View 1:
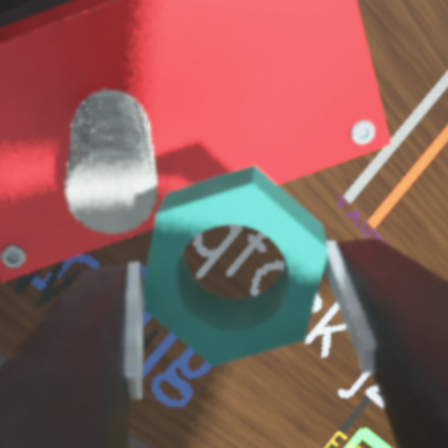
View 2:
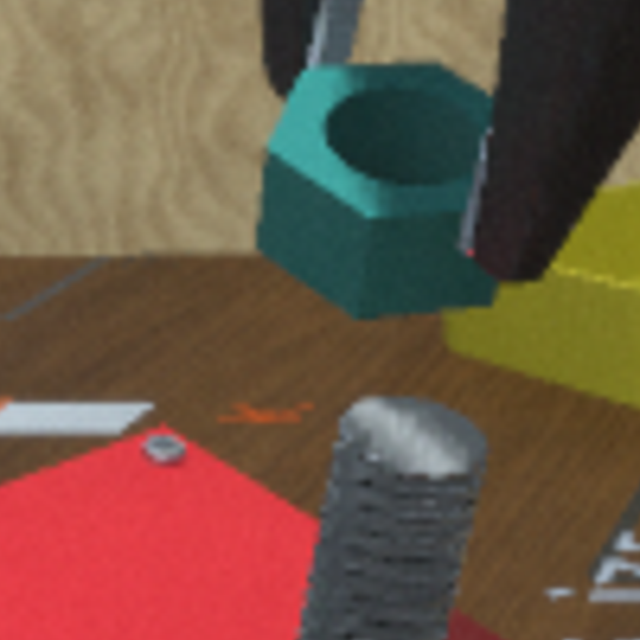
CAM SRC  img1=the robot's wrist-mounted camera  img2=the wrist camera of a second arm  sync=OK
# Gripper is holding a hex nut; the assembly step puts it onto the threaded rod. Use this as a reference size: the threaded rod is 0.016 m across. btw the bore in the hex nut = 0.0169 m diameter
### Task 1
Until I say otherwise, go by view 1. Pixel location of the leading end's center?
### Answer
(235, 250)
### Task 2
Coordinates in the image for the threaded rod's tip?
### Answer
(111, 194)
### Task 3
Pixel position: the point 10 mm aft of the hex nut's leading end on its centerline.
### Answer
(233, 270)
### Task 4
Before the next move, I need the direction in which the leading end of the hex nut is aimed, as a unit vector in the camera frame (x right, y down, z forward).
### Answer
[0.05, -0.33, 0.94]
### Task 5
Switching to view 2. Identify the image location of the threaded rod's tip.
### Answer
(415, 432)
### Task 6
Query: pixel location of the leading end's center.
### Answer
(389, 237)
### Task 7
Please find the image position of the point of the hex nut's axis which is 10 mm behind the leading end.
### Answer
(400, 163)
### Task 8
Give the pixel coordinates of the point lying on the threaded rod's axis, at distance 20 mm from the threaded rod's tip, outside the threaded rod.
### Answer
(454, 258)
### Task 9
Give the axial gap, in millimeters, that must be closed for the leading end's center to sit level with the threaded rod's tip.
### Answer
11.8 mm
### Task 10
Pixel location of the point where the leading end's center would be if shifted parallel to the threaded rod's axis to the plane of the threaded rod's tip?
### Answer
(369, 334)
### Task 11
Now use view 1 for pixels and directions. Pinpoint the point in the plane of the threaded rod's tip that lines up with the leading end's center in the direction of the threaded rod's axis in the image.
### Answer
(226, 219)
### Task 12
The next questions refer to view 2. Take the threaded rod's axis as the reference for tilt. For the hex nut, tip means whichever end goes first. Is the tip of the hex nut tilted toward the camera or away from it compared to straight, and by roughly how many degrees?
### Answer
Away from the camera, 14°
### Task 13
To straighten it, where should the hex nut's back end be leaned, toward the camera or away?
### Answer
It should be leaned away from the camera.
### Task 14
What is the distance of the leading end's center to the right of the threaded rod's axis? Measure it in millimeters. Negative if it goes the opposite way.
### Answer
-6.9
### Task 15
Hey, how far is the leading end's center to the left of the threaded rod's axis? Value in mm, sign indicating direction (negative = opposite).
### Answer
6.9
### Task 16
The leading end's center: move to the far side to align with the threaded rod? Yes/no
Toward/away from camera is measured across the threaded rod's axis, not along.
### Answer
No
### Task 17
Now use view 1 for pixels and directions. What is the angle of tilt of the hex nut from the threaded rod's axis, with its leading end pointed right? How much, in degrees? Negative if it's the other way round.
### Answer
8
